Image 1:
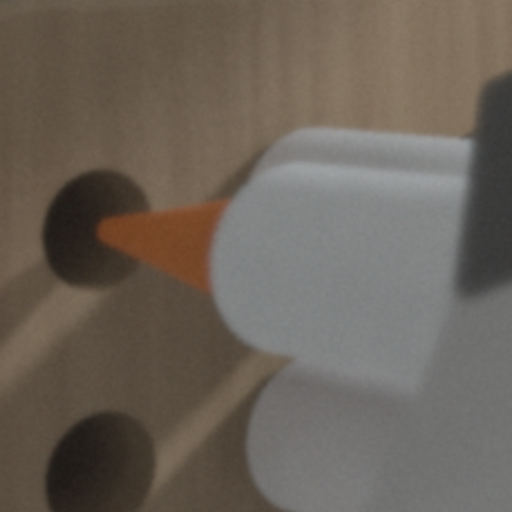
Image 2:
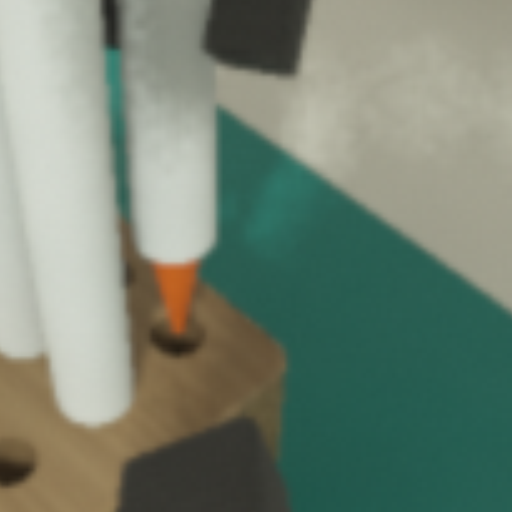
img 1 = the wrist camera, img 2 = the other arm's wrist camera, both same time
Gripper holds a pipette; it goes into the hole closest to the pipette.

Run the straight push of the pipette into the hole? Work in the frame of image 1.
Yes. It's lined up and straight, so guide it straight in.
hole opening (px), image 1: (98, 230)
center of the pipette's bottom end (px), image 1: (108, 230)
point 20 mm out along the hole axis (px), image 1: (267, 256)
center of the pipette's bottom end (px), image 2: (178, 329)
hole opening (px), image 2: (177, 335)
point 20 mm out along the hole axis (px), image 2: (174, 245)
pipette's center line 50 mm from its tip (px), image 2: (168, 67)
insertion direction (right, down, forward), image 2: [-0.04, 0.59, 0.80]
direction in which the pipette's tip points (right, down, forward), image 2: [-0.04, 0.59, 0.81]
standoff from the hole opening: 1 mm
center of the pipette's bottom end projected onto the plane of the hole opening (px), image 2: (178, 335)
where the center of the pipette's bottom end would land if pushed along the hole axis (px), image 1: (97, 228)
